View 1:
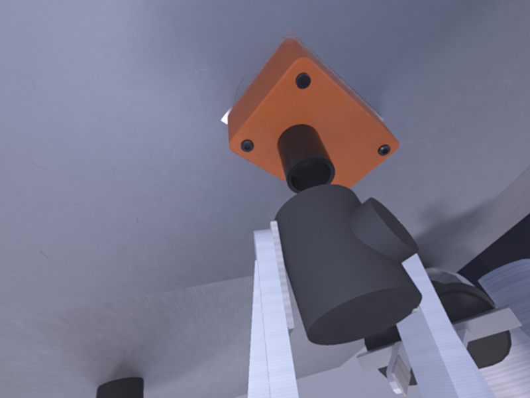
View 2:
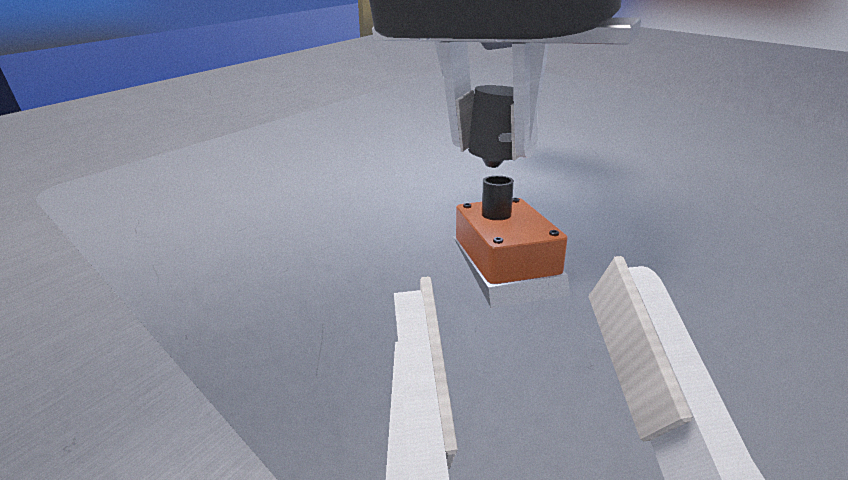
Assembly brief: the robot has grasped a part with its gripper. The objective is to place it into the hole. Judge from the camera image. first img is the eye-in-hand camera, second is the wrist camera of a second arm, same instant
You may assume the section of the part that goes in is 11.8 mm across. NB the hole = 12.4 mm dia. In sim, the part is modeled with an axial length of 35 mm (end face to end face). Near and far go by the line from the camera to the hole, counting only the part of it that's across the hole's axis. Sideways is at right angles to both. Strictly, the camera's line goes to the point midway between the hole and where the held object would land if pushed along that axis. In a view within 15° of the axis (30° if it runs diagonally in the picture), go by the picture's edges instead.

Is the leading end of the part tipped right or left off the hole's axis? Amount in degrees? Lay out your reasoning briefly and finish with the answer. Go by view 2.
Leading end at (492, 165)
30 mm back along its center line: (500, 102)
If it were straight, that would be at (494, 101)
The difference has a component of 5.9 px right
At about 2.23 px/mm, that's 5.9 / 2.23 = 2.6 mm
Its back end leans asin(2.6 / 30) = 5° that way, so its leading end points left
Answer: Left, 5°
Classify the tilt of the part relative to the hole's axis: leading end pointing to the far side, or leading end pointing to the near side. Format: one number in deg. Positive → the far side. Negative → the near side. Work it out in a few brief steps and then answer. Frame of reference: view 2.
If it were straight, the part would be seen about 73° from end-on
It's seen about 72° from end-on
Its back end leans 73 - 72 = 1° to the near side, so its leading end points to the far side
Answer: 1
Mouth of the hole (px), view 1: (310, 177)
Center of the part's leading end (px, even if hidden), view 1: (308, 201)
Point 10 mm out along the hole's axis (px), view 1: (319, 200)
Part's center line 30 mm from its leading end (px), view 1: (353, 295)
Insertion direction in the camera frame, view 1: [-0.13, -0.70, 0.70]
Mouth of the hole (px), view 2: (498, 180)
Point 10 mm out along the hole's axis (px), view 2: (499, 160)
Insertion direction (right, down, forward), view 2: [0.02, 0.90, 0.44]
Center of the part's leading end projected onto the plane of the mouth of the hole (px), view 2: (491, 180)
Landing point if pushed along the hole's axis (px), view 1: (302, 184)
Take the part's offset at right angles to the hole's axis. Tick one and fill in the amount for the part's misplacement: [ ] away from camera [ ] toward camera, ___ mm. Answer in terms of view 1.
Away from camera, 1.6 mm
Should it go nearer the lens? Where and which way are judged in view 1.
Yes
